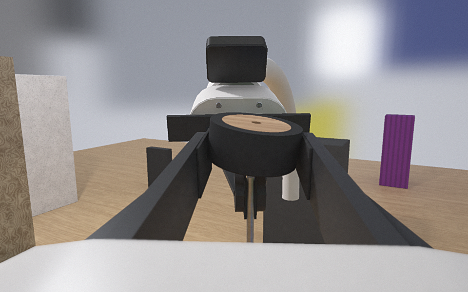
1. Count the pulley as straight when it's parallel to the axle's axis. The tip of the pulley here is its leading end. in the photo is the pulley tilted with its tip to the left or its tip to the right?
left

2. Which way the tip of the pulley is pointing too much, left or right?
It points too much to the left.
